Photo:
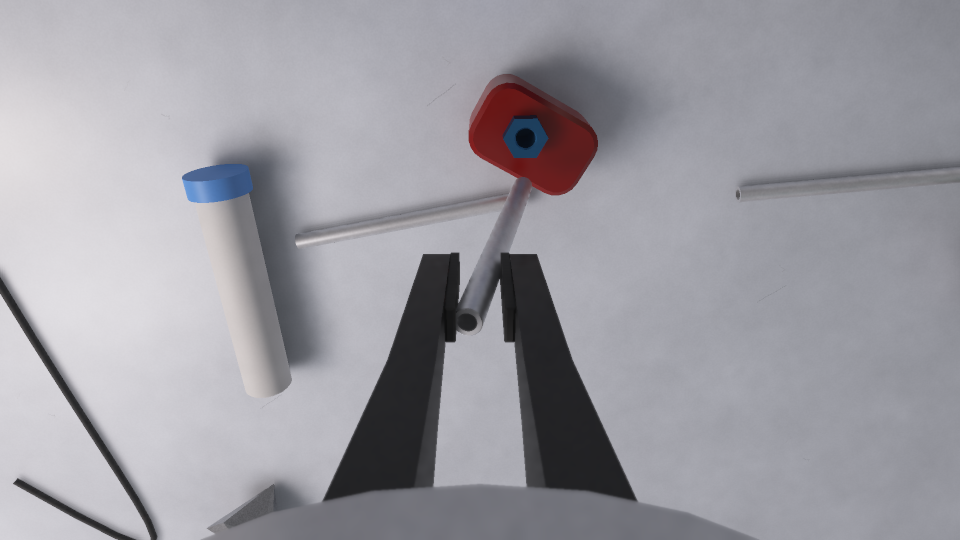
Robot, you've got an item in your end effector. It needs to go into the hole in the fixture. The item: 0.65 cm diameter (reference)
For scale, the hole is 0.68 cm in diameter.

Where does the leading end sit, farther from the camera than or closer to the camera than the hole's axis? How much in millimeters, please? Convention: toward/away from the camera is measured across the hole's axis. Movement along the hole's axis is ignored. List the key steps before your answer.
Leading end at [522, 186], hole at [525, 138]
Gap along the axis ≈ 7.0 mm
Pushed straight in, it lands at [521, 180]
Its miss has a component of 39.1 px farther from the camera
Scale that way ≈ 2.79 px/mm
Offset = 39.1 / 2.79 = 14.0 mm
Answer: Farther, 14.0 mm

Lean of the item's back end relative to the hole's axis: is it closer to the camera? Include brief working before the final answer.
Leading end at [522, 186]
50 mm back along its center line: [501, 239]
If it were straight, that would be at [534, 240]
The difference has a component of 8.2 px closer to the camera
At about 3.41 px/mm, that's 8.2 / 3.41 = 2.4 mm
Its back end leans asin(2.4 / 50) = 3° that way, so its leading end points farther from the camera
Answer: Yes

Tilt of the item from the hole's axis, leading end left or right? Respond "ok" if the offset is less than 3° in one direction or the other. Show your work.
Leading end at [522, 186]
50 mm back along its center line: [501, 239]
If it were straight, that would be at [534, 240]
The difference has a component of 31.9 px left
At about 3.69 px/mm, that's 31.9 / 3.69 = 8.6 mm
Its back end leans asin(8.6 / 50) = 10° that way, so its leading end points right
Answer: Right

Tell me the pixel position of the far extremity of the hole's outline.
[528, 148]

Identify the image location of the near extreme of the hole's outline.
[523, 129]
